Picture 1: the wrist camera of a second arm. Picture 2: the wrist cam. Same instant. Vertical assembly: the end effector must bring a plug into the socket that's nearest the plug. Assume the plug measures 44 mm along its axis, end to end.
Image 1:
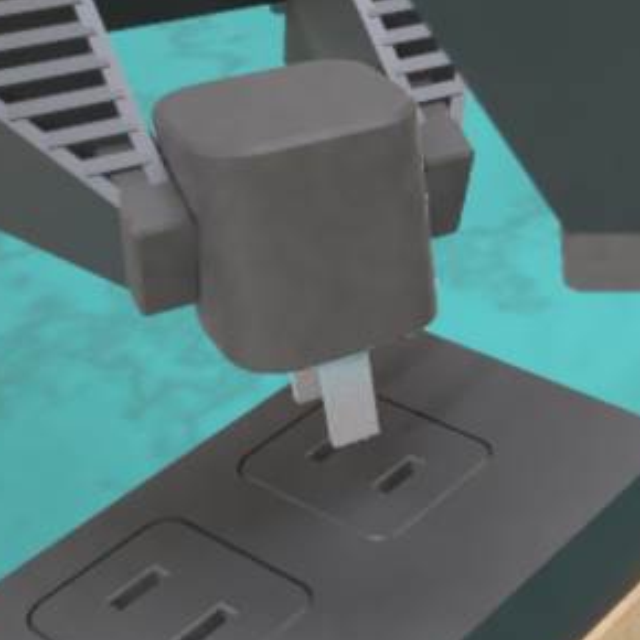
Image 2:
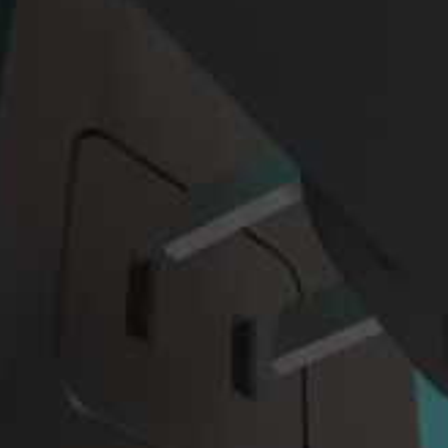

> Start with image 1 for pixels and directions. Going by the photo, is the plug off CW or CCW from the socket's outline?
It's off 21.1° CW.

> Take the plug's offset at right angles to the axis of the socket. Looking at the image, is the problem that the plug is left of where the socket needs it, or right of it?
It's left of it.

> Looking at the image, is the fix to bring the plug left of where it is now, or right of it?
The fix is to bring it right.

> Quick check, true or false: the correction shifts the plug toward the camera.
True

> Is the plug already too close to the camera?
No

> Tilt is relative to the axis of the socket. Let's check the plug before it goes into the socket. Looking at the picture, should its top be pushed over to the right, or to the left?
Left

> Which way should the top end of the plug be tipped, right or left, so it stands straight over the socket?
It should be tipped left.

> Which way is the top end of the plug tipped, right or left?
It's tipped right.

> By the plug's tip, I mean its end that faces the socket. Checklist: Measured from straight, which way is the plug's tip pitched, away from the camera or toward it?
The tip is pitched 2.5° toward the camera.
